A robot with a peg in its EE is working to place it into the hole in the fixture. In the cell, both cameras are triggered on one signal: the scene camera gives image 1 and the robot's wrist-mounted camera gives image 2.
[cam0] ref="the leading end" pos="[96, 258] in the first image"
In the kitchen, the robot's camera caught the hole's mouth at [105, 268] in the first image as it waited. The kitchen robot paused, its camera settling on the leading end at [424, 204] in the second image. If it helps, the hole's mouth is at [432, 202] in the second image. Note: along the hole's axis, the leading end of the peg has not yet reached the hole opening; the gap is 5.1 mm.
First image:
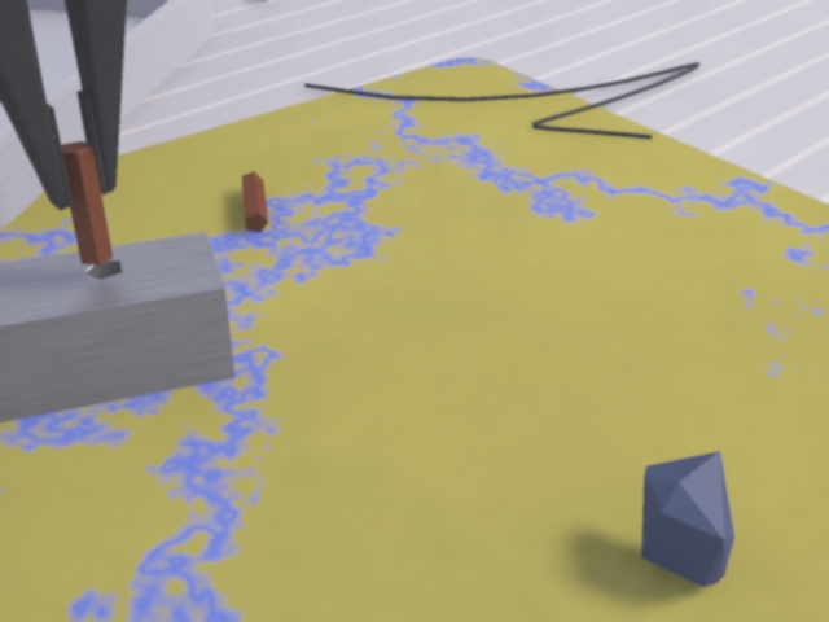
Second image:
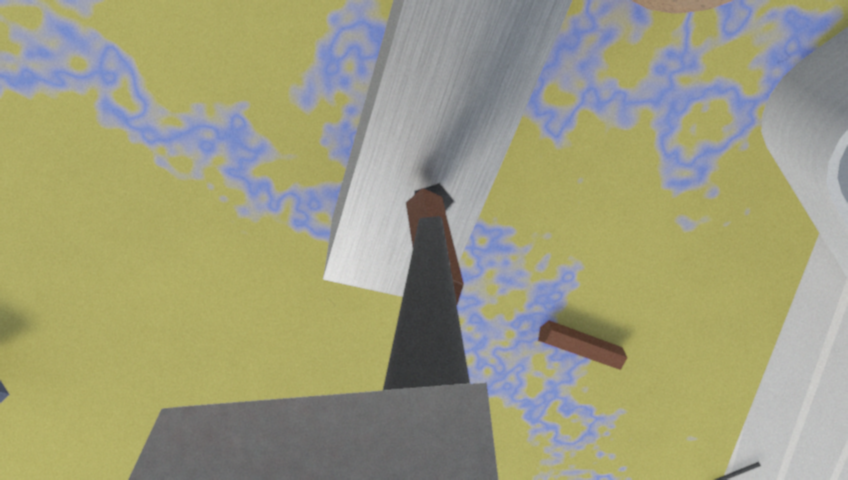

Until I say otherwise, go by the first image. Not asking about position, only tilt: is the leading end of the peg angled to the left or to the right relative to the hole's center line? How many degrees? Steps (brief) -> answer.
Leading end at [96, 258]
30 mm back along its center line: [75, 151]
If it were straight, that would be at [76, 154]
The difference has a component of 0.2 px to the left
At about 4.25 px/mm, that's 0.2 / 4.25 = 0.0 mm
Its rear end leans asin(0.0 / 30) = 0° that way
Final answer: 0°
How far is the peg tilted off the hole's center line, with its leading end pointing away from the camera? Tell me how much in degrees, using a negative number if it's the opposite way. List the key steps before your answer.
Leading end at [96, 258]
30 mm back along its center line: [75, 151]
If it were straight, that would be at [76, 154]
The difference has a component of 2.8 px further from the camera
At about 1.71 px/mm, that's 2.8 / 1.71 = 1.6 mm
Its rear end leans asin(1.6 / 30) = 3° that way, so its leading end points nearer to the camera
Final answer: -3
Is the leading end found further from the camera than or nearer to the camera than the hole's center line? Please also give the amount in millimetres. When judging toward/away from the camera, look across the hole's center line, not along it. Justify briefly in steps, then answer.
The first image: leading end at [96, 258], hole at [105, 268]
The second image: leading end at [424, 204], hole at [432, 202]
Let g be the gap along the axis, d the offset away from the first image's camera, and s the offset to the right in the first image
s ≈ -1.6 mm
In the first image it looks 2.9 mm out along the axis: 0.86 g + 0.51 d = 2.9
In the second image it looks -1.9 mm across the axis (right is positive): 0.91 d - 0.41 s = -1.9
Solving: g = 5.0 mm, d = -2.8 mm
Final answer: Nearer, 2.8 mm
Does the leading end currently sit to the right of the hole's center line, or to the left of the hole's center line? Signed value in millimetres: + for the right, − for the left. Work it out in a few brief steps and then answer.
Leading end at [96, 258], hole at [105, 268]
Gap along the axis ≈ 5.1 mm
Pushed straight in, it lands at [99, 275]
Its miss has a component of 6.5 px to the left
Scale that way ≈ 3.92 px/mm
Offset = 6.5 / 3.92 = 1.7 mm
Final answer: -1.7
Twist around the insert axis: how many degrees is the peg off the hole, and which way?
24°, counterclockwise
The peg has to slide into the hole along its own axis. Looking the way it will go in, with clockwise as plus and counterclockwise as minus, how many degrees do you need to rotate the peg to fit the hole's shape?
+24°
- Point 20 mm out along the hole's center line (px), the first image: [92, 202]
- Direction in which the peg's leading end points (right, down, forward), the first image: [0.01, 0.85, 0.52]
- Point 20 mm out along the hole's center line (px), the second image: [439, 251]
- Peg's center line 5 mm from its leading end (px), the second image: [426, 216]
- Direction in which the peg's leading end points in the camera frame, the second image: [-0.11, -0.56, 0.82]
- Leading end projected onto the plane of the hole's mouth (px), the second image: [423, 193]
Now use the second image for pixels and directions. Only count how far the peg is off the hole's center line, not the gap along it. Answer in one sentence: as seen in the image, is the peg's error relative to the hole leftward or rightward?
Its error is leftward.
